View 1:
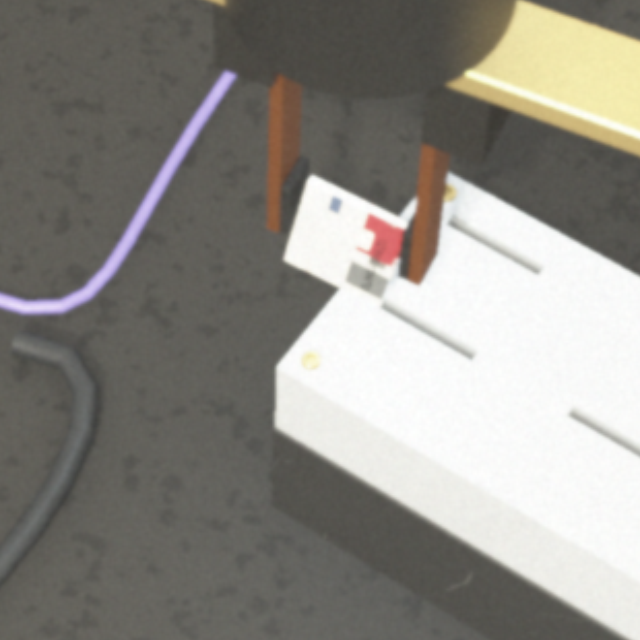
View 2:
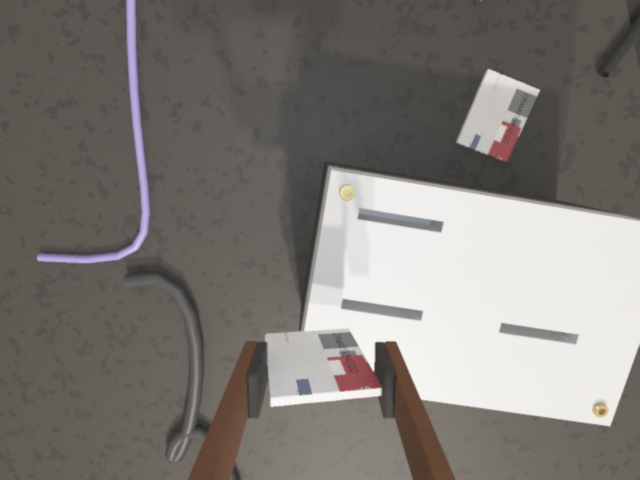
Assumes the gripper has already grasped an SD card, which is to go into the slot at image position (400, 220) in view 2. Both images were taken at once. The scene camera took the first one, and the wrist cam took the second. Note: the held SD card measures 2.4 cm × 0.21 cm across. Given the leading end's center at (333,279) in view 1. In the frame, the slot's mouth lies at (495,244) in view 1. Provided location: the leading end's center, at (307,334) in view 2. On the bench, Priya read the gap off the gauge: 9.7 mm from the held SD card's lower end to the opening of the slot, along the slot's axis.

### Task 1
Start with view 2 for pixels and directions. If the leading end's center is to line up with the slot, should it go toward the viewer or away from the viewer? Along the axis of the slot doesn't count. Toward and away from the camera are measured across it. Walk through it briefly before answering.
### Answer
View 2: leading end at (307,334), slot at (400,220)
View 1: leading end at (333,279), slot at (495,244)
Let g be the gap along the axis, d the offset away from view 2's camera, and s the offset to the right in view 2
s ≈ -35.4 mm
In view 2 it looks 1.2 mm out along the axis: 0.26 g + 0.81 d + 0.53 s = 1.2
In view 1 it looks -12.9 mm out along the axis: 0.58 g - 0.82 d + 0.03 s = -12.9
Solving: g = 9.9 mm, d = 21.5 mm
So: toward
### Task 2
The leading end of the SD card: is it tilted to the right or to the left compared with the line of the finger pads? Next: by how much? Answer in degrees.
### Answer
left, 9 degrees
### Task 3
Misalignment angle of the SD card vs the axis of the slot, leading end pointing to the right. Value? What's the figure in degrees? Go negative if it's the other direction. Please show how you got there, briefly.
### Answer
Leading end at (307,334)
30 mm back along its center line: (326,391)
If it were straight, that would be at (305,395)
The difference has a component of 20.8 px to the right
At about 4.62 px/mm, that's 20.8 / 4.62 = 4.5 mm
Its tail end leans asin(4.5 / 30) = 9° that way, so its leading end points to the left
So: -9
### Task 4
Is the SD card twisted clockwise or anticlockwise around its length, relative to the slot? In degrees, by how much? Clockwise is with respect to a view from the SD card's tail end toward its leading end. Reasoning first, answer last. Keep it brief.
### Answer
Across its leading end, its midline runs from (265,337) to (348,331)
Matched to the slot, that would run from (265,330) to (347,337)
So it's rolled about 9° anticlockwise
So: anticlockwise, 9 degrees
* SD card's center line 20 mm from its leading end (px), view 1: (349,232)
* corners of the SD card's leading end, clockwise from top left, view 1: (287,253), (382,299), (379,306), (283,260)
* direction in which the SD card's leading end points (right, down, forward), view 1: [-0.12, 0.43, 0.90]
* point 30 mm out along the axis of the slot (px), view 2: (428,243)
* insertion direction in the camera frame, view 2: [-0.01, -0.22, 0.98]
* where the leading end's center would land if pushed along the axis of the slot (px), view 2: (308,320)
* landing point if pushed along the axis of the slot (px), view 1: (331,303)
